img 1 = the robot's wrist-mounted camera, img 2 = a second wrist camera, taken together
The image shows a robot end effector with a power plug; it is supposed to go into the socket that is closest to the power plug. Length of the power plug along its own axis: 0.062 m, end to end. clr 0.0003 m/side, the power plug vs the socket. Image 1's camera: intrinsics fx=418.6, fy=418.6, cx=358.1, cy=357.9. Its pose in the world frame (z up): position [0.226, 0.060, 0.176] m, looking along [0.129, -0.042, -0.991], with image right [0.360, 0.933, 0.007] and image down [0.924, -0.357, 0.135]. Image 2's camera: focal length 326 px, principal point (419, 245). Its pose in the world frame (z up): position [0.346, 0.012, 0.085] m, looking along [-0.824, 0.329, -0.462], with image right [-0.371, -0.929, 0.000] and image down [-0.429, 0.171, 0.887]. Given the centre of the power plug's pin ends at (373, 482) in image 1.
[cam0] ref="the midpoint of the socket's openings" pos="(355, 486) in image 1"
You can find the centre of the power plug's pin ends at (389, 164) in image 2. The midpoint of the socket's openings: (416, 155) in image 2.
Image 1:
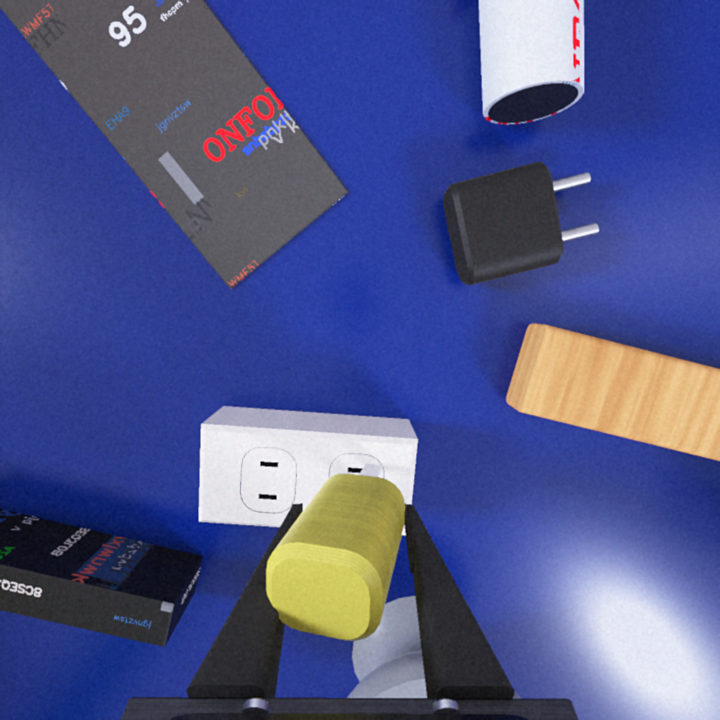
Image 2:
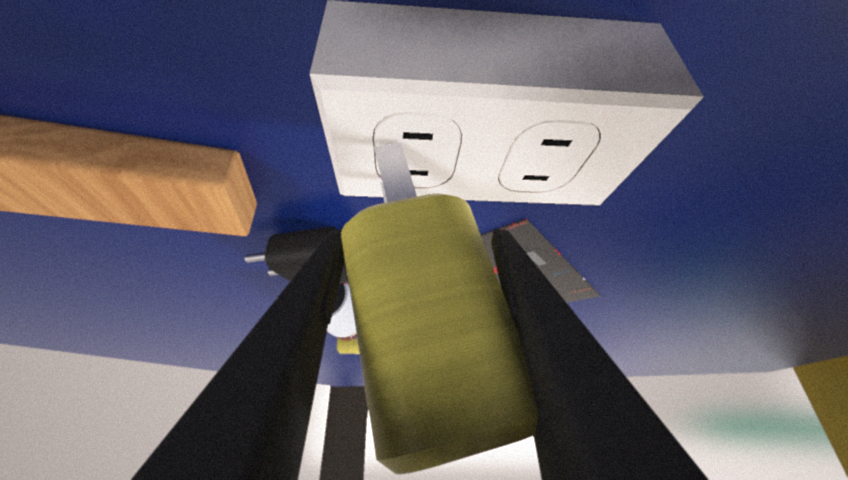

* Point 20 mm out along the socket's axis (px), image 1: (355, 513)
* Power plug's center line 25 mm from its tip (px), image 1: (358, 516)
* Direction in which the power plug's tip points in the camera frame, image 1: [0.23, -0.14, 0.96]
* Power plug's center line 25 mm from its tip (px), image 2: (412, 251)
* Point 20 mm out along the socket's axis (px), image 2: (415, 225)
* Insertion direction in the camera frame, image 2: [0.00, -0.89, 0.46]
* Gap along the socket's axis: 0.9 mm
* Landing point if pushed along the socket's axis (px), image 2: (389, 161)
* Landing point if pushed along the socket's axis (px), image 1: (373, 481)
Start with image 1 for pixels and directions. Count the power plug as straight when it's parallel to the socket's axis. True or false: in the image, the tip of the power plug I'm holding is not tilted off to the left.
True
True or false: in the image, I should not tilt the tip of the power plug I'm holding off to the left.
False
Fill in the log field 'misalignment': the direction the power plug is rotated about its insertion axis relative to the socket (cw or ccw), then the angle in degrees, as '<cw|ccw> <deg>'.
ccw 3.6
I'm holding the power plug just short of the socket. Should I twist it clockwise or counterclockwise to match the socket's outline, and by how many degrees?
Clockwise, 3.6 degrees.
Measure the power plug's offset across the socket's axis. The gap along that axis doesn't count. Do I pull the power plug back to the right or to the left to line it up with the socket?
left
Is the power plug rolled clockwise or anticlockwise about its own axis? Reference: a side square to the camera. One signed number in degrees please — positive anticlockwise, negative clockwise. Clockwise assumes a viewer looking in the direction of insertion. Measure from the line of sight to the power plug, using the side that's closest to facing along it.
22.5
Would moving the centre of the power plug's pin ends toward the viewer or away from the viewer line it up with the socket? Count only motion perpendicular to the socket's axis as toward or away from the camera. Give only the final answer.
Away
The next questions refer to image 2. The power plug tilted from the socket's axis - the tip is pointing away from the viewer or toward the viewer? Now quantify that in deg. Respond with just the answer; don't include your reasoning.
1.4 deg away
